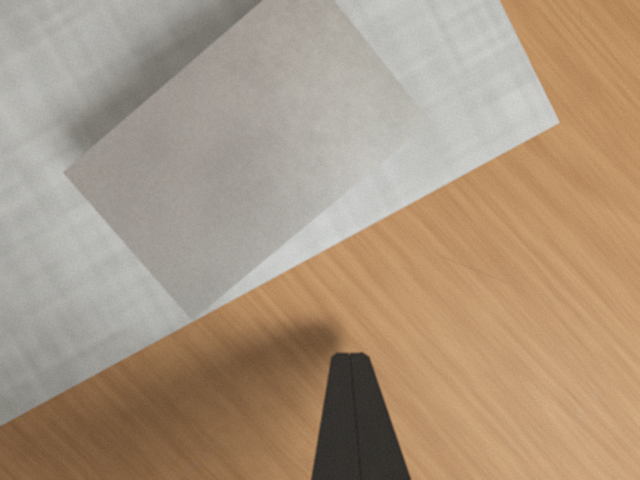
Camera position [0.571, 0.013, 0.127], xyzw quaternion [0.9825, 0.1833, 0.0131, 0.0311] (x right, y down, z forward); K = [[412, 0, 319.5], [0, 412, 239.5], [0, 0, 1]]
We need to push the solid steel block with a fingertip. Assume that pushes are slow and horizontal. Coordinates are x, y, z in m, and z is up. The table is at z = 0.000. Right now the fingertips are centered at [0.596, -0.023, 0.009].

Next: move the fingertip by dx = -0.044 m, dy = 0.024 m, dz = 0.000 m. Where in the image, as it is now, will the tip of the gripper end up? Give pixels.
[234, 227]

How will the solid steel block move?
It slides, and turns clockwise by about 15° (seen from above).

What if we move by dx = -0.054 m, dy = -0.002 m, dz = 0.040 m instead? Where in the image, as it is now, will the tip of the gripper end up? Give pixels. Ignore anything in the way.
[95, 344]

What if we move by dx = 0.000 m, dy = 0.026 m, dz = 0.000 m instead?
[382, 275]

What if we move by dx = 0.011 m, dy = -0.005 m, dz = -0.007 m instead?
[372, 378]

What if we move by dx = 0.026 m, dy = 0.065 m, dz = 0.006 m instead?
[530, 178]
